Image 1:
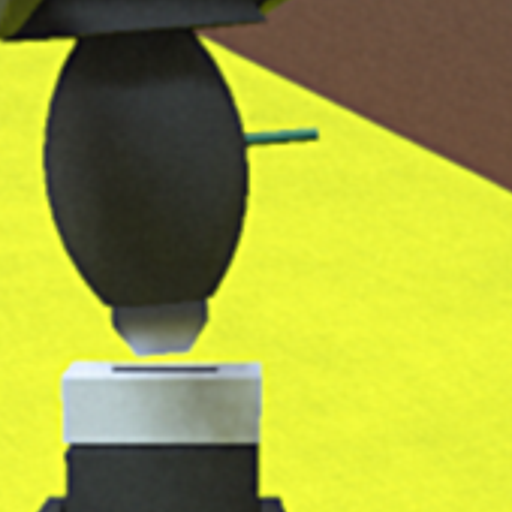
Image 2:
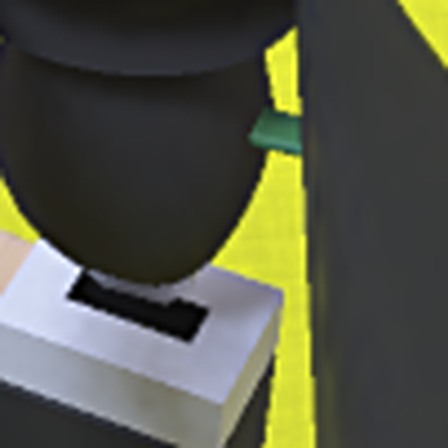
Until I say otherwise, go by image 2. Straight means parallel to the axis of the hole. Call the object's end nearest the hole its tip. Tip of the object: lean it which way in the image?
Left
